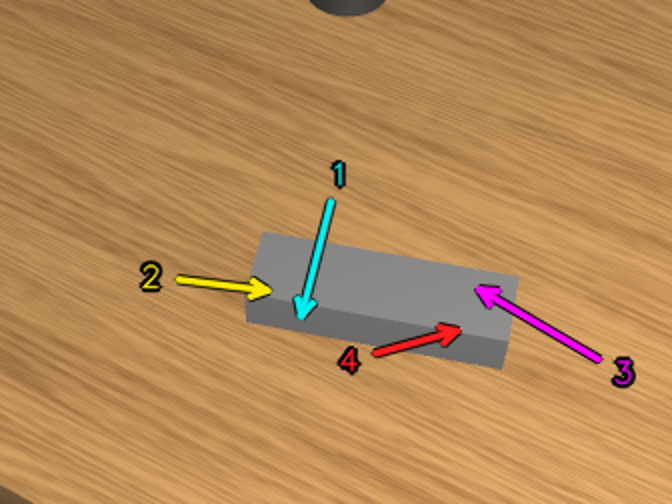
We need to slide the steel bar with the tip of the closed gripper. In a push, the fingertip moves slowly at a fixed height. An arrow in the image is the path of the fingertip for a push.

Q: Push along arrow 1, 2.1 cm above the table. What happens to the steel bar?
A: It slides, and turns counterclockwise by about 40° (seen from above).
